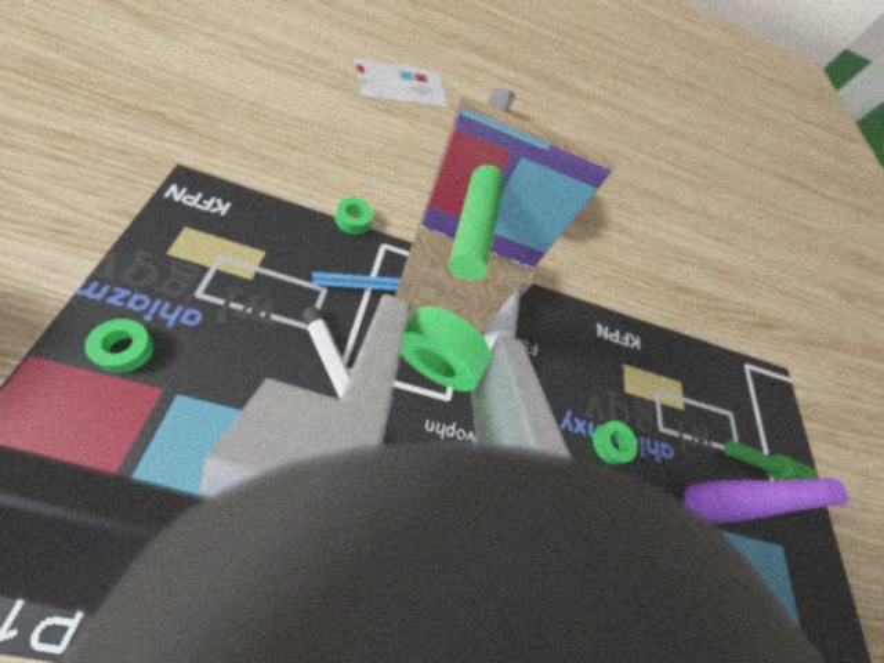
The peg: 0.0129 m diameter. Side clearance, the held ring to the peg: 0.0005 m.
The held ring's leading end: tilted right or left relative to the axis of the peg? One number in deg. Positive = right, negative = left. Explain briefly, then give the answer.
Leading end at (451, 337)
10 mm back along its center line: (434, 363)
If it were straight, that would be at (444, 366)
The difference has a component of 10.5 px left
At about 3.5 px/mm, that's 10.5 / 3.5 = 3.0 mm
Its rear end leans asin(3.0 / 10) = 17° that way, so its leading end points right
Answer: 17
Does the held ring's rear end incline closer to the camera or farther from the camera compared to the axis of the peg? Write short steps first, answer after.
Leading end at (451, 337)
10 mm back along its center line: (434, 363)
If it were straight, that would be at (444, 366)
The difference has a component of 0.7 px farther from the camera
At about 1.51 px/mm, that's 0.7 / 1.51 = 0.5 mm
Its rear end leans asin(0.5 / 10) = 3° that way, so its leading end points closer to the camera
Answer: Farther
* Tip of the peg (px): (467, 267)
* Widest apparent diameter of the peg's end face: 39 px
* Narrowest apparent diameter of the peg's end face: 25 px
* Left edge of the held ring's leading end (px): (413, 316)
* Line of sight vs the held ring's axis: 64 degrees
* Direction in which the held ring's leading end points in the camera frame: [0.50, -0.75, 0.43]
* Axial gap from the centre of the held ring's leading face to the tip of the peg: 27.3 mm
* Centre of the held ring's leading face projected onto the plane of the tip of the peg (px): (467, 267)
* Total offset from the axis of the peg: 0.2 mm
